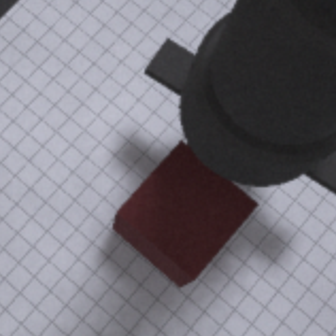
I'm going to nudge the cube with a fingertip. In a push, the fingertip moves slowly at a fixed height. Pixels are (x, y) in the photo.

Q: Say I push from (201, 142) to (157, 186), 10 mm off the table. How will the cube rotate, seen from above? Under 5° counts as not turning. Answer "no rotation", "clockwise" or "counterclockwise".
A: counterclockwise
